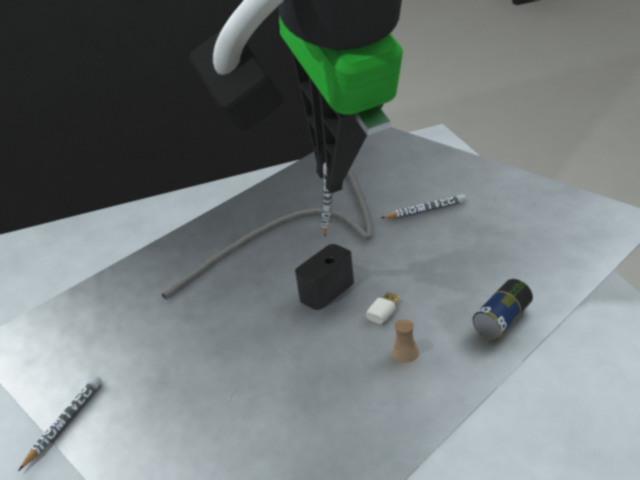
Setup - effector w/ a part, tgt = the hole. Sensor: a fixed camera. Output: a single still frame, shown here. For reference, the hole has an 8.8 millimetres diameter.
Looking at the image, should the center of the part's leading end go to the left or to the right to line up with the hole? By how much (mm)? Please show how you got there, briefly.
Lower end at [324, 236], hole at [329, 260]
Gap along the axis ≈ 25.3 mm
Pushed straight in, it lands at [327, 260]
Its miss has a component of 1.5 px to the left
Scale that way ≈ 1.16 px/mm
Offset = 1.5 / 1.16 = 1.3 mm
Answer: 1.3 mm right
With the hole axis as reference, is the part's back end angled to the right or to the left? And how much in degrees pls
6° right
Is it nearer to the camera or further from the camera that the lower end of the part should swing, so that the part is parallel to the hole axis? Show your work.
If it were straight, the part would be seen about 55° from end-on
It's seen about 35° from end-on
Its back end leans 55 - 35 = 20° nearer to the camera, so its lower end points further from the camera
Answer: nearer
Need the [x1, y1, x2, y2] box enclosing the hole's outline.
[324, 257, 334, 263]
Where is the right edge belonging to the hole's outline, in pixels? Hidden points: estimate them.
[334, 259]
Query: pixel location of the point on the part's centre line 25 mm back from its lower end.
[325, 218]
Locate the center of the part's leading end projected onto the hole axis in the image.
[326, 236]
